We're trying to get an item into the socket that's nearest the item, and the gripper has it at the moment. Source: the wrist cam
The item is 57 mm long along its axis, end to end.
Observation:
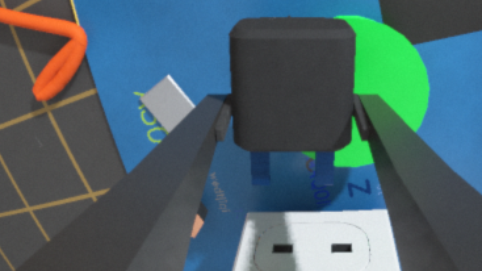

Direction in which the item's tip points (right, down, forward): [0.00, 0.97, 0.24]
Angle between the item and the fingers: 90.0°
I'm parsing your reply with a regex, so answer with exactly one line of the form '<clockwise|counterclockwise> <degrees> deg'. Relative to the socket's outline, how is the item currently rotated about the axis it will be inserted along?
counterclockwise 3.3 deg
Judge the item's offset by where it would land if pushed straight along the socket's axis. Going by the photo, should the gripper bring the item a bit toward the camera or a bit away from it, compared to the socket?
A bit toward the camera, 2 mm.
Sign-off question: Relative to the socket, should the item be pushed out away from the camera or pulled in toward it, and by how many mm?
In toward the camera, 2 mm
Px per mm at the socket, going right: 2.7
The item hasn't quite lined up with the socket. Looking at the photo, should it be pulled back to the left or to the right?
It should be pulled back to the right.
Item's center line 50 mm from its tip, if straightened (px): (284, 44)
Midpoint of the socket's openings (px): (312, 248)
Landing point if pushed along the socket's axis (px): (296, 246)
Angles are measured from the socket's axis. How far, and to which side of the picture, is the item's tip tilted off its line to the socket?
3.0° to the left
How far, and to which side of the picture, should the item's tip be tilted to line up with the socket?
3.0° to the right
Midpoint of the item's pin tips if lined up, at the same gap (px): (309, 185)
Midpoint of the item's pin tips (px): (292, 183)
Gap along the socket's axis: 29 mm
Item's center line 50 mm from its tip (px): (292, 44)
